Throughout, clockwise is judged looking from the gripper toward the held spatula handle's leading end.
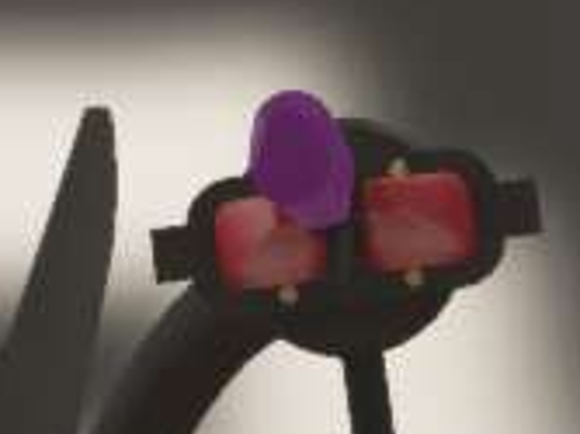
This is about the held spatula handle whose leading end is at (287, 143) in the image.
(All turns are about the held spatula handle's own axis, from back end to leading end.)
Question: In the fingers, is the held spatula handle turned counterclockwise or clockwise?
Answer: counterclockwise
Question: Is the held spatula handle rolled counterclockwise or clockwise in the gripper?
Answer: counterclockwise
